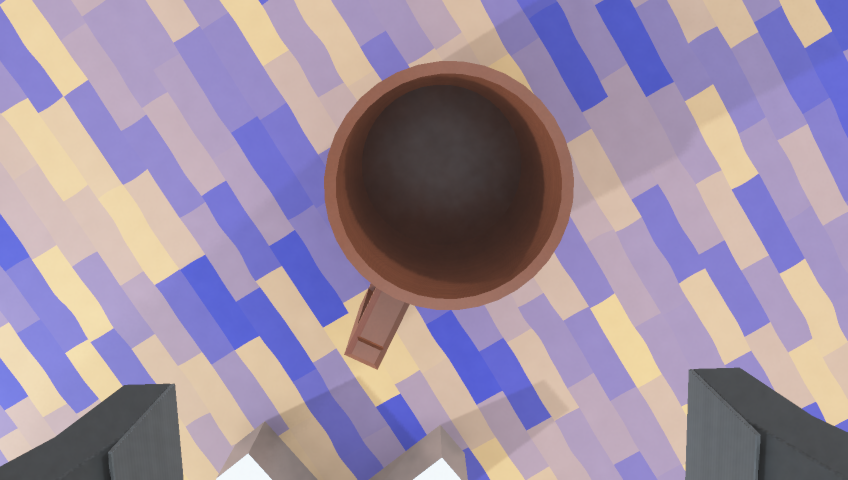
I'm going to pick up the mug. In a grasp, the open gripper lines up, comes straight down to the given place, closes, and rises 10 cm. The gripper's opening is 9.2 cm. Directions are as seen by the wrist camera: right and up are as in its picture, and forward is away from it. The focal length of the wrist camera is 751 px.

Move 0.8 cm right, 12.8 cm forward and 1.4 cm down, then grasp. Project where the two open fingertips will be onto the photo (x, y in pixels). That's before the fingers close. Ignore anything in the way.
[319, 383] and [580, 375]

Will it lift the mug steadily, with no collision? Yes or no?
No
